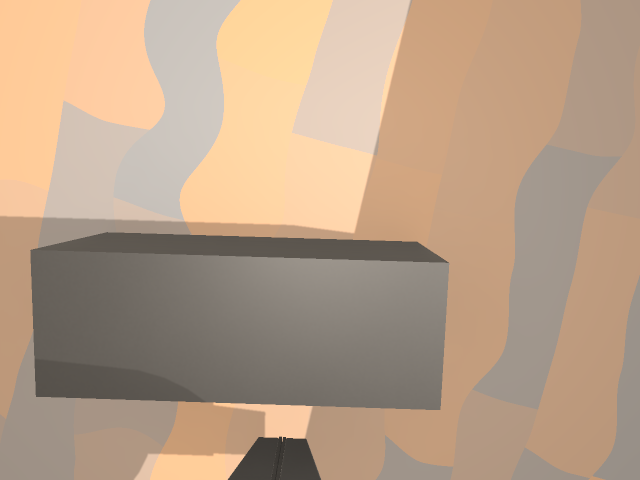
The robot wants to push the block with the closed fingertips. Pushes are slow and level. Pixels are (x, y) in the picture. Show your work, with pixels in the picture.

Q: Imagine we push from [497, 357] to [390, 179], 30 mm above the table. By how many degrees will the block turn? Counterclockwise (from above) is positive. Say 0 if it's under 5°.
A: Center of mass: [251, 309]
Looking along the push, its line passes 47 mm right of the center of mass.
Pushing on the right turns it counterclockwise.
Answer: 26
